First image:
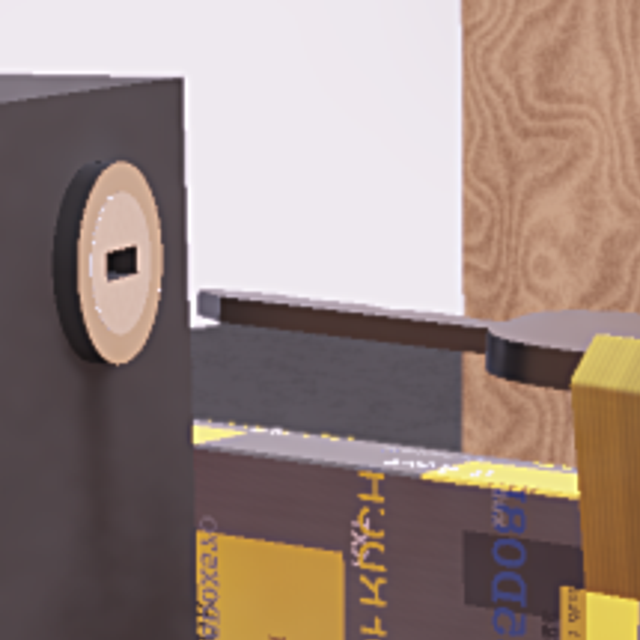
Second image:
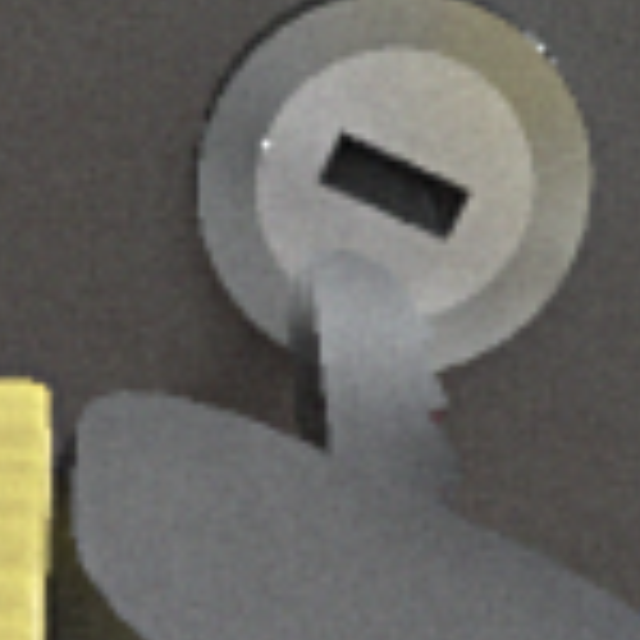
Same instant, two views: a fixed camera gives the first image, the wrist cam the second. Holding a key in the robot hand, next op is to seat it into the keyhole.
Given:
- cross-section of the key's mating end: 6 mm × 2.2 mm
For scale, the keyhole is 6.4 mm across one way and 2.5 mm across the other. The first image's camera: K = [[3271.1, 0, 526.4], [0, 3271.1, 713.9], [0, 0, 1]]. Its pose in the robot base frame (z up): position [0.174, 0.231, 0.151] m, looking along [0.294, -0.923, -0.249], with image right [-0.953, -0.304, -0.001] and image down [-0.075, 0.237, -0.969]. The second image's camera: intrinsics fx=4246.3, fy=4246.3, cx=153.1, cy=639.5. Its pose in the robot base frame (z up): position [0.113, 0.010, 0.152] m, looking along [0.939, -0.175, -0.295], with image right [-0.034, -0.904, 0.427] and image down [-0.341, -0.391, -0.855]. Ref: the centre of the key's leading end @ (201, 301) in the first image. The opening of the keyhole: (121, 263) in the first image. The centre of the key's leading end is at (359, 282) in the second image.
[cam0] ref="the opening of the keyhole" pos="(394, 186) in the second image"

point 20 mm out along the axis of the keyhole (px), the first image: (341, 271)
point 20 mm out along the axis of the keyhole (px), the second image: (439, 310)
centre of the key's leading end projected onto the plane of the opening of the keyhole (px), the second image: (345, 235)

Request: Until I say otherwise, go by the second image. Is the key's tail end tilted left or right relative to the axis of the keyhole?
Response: left

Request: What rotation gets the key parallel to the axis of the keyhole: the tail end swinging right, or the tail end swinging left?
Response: right

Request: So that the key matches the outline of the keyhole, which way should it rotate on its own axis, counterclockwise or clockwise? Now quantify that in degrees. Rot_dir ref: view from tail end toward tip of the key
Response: counterclockwise, 1.4°

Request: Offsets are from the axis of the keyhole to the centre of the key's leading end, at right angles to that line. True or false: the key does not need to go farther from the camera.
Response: True

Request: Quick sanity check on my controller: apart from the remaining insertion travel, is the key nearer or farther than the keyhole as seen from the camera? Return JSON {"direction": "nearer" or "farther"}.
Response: {"direction": "farther"}
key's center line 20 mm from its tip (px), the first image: (423, 328)
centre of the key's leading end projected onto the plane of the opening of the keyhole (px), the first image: (117, 298)
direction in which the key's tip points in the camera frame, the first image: [-0.95, -0.15, 0.28]

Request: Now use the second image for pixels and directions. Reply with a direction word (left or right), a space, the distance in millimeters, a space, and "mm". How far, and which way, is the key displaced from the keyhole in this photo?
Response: left 2.7 mm

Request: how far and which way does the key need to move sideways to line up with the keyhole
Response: 2.7 mm right
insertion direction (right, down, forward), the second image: [-0.03, -0.34, 0.94]

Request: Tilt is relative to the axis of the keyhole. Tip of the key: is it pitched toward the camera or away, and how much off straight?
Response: Toward, 2.9°

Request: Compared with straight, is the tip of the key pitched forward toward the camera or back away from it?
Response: The tip is pitched forward toward the camera.
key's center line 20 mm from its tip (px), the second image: (383, 456)
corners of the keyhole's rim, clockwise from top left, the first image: (105, 252), (136, 244), (137, 273), (106, 282)
